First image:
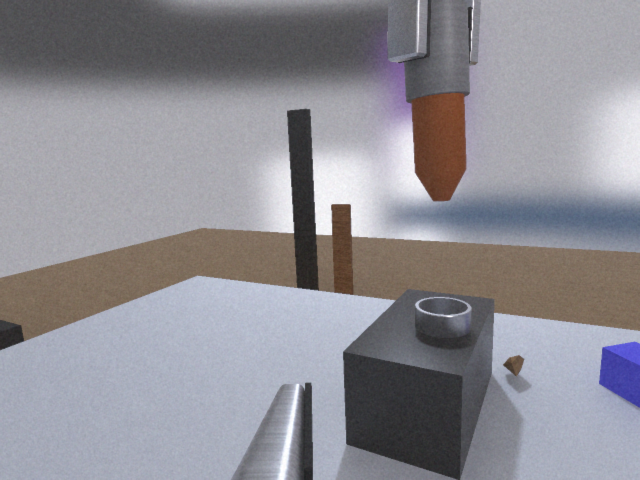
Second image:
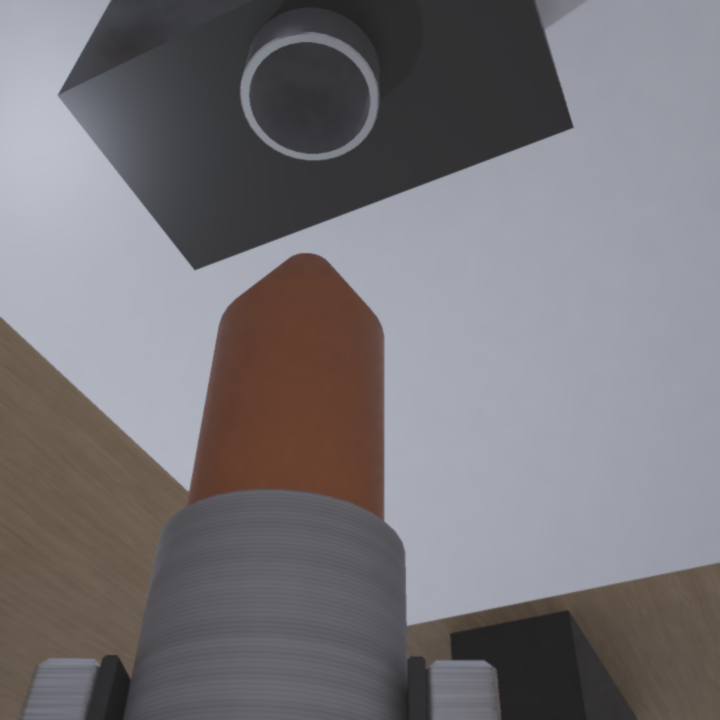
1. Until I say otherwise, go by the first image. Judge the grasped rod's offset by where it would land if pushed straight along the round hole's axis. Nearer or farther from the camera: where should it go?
farther

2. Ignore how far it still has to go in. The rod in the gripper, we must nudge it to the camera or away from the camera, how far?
Away from the camera, 4 mm.

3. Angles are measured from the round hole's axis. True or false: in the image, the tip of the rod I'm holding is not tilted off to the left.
True

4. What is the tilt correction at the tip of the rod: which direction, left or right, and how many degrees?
Left, 3°

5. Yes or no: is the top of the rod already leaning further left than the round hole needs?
yes

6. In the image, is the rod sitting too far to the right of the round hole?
No

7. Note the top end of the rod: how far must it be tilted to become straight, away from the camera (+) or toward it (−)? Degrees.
-2°
